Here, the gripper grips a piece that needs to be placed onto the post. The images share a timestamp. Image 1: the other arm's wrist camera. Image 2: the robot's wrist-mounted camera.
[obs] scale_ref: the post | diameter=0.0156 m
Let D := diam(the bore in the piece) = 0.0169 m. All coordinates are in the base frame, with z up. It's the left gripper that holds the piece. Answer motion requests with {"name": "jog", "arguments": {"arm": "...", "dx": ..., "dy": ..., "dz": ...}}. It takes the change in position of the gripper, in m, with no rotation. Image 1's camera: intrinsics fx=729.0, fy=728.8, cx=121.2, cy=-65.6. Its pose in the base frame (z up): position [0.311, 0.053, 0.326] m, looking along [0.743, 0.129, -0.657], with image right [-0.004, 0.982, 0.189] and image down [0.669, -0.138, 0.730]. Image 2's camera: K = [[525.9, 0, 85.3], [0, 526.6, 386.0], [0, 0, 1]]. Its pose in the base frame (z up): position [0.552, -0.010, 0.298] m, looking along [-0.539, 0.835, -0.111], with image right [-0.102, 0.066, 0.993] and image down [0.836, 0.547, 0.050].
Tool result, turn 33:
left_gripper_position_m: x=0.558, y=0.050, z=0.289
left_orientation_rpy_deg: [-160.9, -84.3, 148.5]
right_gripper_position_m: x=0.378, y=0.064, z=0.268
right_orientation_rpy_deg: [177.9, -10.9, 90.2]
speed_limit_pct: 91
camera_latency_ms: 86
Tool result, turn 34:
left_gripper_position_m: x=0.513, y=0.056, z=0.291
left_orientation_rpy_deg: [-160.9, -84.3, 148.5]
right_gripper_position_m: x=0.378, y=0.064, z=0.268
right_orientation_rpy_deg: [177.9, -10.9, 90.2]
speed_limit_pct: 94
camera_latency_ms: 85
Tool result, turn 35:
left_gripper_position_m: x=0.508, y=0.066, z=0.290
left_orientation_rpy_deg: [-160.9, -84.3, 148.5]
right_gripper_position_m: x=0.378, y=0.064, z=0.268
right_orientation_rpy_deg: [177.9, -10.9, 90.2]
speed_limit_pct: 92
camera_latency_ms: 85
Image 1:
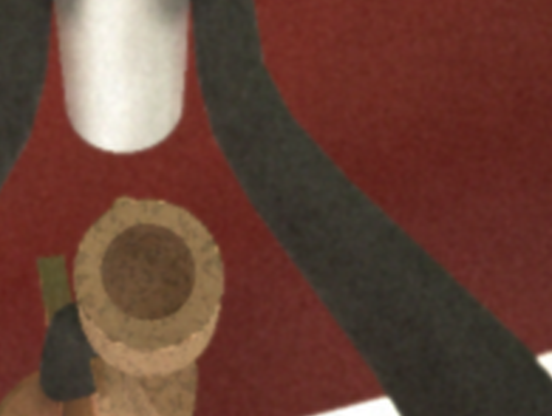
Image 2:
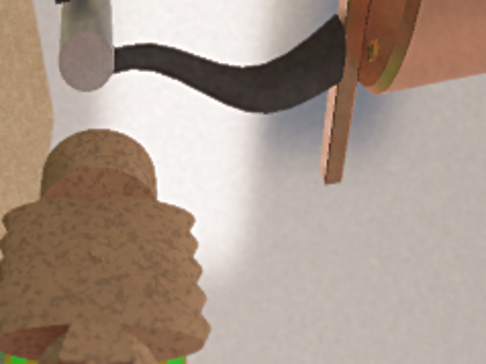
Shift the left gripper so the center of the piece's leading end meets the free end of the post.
{"name": "jog", "arguments": {"arm": "left", "dx": -0.048, "dy": -0.003, "dz": -0.008}}
